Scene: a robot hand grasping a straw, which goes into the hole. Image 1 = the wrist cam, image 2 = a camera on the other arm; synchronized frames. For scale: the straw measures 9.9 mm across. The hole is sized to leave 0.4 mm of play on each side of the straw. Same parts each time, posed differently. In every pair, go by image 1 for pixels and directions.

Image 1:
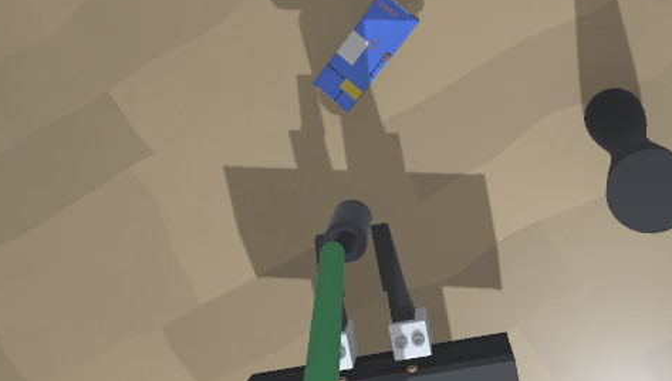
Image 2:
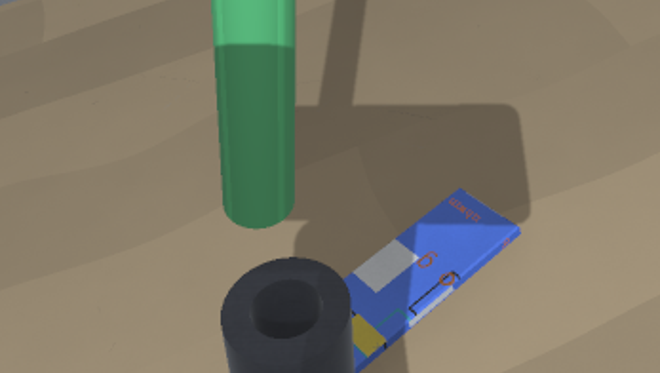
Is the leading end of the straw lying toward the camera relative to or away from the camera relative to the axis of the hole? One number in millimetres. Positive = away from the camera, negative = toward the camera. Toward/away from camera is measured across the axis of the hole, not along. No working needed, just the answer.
-1.2
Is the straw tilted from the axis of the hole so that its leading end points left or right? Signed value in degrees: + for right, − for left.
-5
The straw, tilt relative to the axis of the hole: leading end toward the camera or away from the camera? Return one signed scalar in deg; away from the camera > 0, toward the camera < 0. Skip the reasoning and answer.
0
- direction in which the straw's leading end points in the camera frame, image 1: [-0.06, -0.28, 0.96]

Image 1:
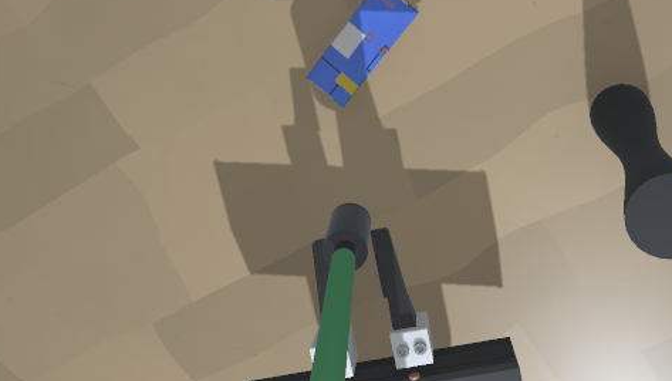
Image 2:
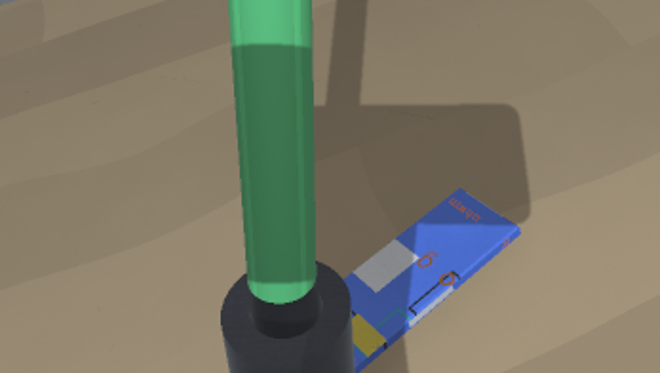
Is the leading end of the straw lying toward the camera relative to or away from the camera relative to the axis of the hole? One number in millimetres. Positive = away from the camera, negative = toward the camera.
0.2
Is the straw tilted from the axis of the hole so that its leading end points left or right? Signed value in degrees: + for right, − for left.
-1
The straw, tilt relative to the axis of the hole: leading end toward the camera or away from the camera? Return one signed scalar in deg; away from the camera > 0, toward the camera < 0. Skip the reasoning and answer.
3
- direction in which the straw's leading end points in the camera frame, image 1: [-0.03, -0.26, 0.96]
